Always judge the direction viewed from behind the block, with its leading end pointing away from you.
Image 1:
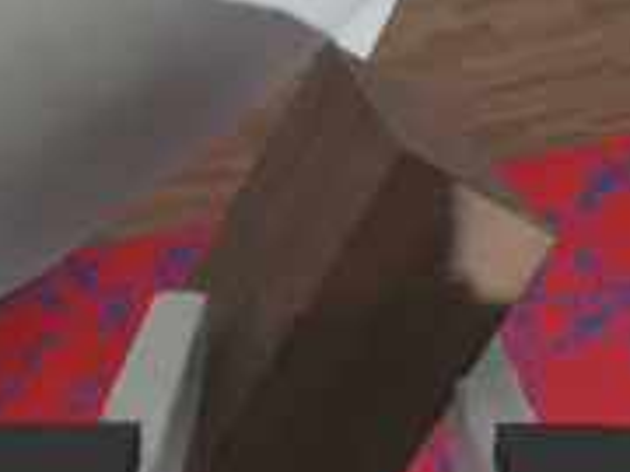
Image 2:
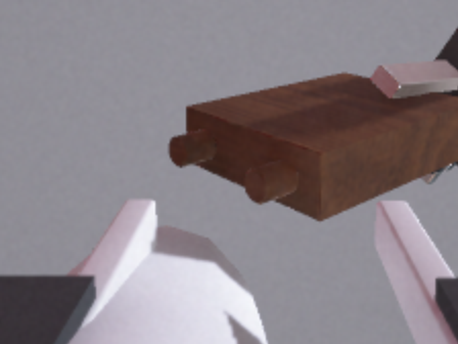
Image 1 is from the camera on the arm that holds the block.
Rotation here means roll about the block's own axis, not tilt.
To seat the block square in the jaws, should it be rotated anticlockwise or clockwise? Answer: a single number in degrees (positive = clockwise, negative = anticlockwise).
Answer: -30
